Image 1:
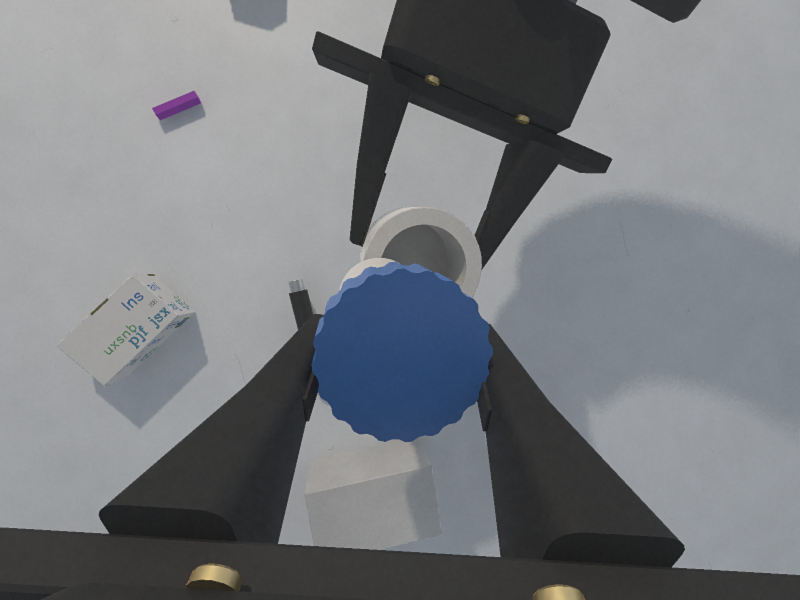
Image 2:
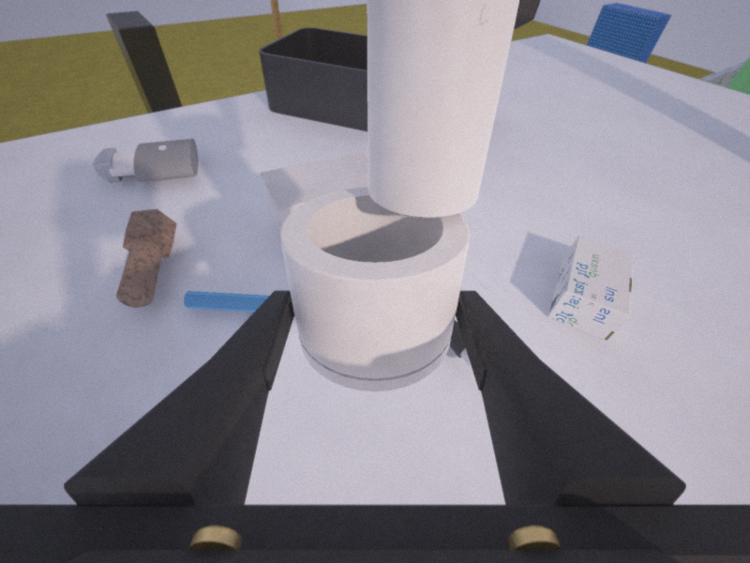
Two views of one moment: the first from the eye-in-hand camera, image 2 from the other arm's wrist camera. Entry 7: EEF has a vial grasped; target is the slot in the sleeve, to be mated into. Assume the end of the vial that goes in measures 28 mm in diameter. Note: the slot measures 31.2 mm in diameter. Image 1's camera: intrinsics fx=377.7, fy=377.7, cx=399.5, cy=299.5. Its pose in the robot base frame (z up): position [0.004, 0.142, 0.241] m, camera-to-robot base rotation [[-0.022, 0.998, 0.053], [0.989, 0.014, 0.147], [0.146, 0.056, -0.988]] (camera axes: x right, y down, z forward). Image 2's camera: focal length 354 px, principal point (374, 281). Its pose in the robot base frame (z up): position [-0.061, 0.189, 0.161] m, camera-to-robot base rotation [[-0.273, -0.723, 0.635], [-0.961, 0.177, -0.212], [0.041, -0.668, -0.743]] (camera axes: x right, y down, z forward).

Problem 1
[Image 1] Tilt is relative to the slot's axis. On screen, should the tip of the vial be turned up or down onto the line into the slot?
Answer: up
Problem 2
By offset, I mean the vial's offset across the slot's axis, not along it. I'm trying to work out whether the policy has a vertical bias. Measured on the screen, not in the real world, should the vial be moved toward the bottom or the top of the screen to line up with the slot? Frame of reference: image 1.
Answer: Top
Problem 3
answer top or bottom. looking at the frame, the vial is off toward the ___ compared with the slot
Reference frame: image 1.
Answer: bottom
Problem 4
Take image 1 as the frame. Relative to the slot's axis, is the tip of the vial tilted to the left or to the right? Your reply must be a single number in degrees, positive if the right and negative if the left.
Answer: 0
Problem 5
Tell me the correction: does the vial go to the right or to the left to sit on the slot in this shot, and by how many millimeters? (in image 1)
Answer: To the right, 16.1 millimeters
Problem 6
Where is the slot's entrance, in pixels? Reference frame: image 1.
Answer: (423, 269)
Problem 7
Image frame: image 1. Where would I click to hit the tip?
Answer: (378, 297)
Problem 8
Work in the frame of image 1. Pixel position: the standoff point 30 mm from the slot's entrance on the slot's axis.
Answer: (444, 286)
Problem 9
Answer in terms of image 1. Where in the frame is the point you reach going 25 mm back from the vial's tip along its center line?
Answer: (385, 314)
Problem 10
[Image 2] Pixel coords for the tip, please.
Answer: (422, 193)
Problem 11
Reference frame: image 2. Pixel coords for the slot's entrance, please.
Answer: (375, 223)
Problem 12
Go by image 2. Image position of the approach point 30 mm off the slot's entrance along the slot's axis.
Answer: (375, 74)
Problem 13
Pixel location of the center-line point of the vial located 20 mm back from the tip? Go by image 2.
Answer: (430, 110)
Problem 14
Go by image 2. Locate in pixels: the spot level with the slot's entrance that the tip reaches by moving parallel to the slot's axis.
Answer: (421, 197)
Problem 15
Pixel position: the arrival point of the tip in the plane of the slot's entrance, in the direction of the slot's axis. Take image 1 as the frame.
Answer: (378, 296)
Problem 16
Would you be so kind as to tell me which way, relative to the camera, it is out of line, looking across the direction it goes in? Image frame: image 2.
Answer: Away from the camera
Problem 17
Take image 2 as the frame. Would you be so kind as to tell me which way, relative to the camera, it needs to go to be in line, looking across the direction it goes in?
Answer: Toward the camera
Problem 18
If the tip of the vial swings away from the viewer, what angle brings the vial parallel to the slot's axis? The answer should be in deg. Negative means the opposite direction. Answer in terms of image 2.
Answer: -2
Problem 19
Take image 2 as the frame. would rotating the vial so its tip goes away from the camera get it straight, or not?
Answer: no
